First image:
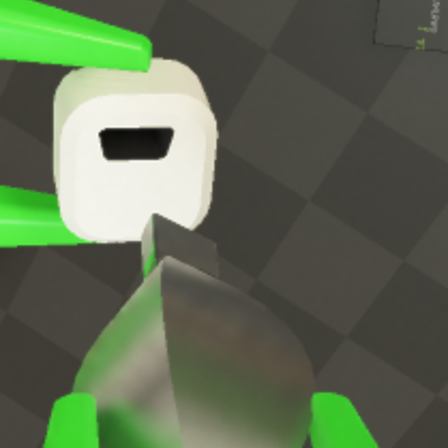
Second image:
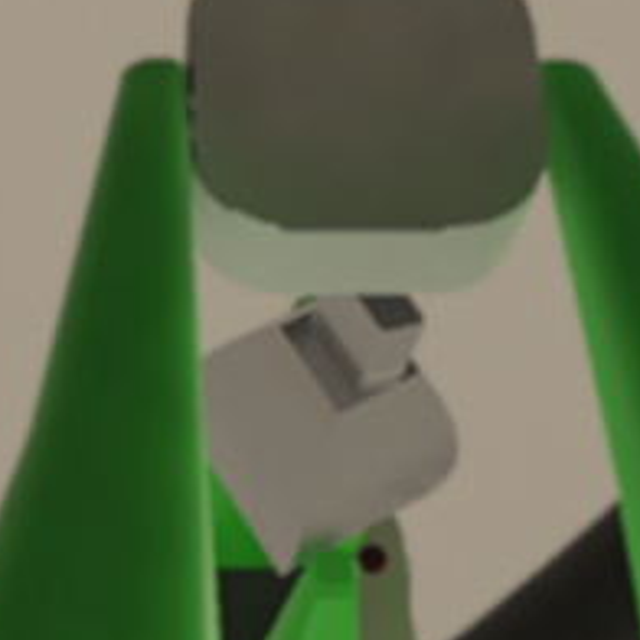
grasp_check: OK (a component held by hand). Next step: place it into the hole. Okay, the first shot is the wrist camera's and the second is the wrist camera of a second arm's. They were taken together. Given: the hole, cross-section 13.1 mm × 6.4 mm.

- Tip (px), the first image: [175, 238]
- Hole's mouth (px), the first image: [136, 144]
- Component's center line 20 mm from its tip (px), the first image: [184, 324]
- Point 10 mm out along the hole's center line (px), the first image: [144, 173]
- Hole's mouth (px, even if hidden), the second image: [419, 175]
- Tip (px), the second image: [376, 286]
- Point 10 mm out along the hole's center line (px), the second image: [404, 223]
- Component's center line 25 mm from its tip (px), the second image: [331, 394]
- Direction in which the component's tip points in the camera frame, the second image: [0.14, -0.61, -0.78]
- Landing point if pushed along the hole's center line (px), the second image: [416, 156]
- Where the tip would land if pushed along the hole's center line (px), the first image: [147, 144]

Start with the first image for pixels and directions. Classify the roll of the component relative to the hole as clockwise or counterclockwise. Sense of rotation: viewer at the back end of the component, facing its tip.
Clockwise

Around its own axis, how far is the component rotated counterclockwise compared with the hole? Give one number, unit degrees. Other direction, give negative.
-30

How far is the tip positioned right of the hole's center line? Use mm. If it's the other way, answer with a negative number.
1.9

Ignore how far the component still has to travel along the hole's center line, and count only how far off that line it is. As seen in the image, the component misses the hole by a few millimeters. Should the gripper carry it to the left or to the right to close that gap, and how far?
To the left, 1.9 mm

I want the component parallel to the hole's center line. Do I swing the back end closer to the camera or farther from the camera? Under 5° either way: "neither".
neither

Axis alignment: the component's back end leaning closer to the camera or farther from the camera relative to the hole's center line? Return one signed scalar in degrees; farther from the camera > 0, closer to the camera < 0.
3

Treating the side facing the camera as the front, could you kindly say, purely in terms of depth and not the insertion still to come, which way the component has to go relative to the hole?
Toward the front

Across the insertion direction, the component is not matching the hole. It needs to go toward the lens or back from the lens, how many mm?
Toward the lens, 0.7 mm.

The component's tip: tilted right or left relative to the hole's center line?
Right

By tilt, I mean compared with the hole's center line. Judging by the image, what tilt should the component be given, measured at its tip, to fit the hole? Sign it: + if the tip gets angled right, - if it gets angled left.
-7°

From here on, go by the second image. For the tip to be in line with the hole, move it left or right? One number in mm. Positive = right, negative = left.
0.8

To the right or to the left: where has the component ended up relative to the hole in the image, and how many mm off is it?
To the left, 0.8 mm

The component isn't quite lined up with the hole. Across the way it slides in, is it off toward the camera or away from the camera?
away

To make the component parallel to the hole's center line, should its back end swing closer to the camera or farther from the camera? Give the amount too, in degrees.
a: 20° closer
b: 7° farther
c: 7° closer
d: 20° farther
b

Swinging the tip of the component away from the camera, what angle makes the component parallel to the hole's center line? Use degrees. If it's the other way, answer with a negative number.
-7
